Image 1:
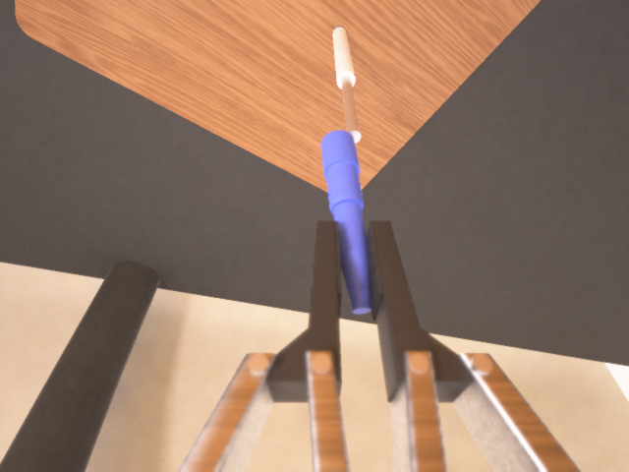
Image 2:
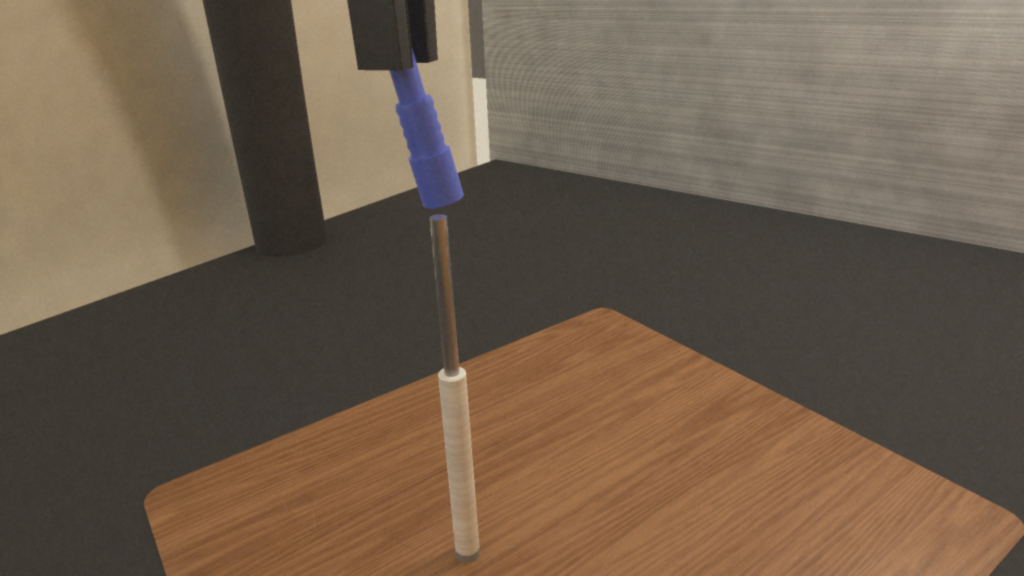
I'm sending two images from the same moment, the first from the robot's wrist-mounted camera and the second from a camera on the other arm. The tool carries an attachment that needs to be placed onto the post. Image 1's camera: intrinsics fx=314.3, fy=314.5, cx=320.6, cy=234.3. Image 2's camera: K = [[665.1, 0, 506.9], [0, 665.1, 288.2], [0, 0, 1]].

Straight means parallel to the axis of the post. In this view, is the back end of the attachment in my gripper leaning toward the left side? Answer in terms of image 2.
Yes
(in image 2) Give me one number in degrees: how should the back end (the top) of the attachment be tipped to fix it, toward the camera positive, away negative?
+2°
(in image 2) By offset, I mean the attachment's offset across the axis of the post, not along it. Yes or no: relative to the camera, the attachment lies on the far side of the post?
Yes
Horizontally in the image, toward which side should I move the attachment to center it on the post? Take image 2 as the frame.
The left.
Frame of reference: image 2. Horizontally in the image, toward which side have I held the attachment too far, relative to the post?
The right.
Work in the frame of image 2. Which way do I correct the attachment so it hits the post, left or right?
left
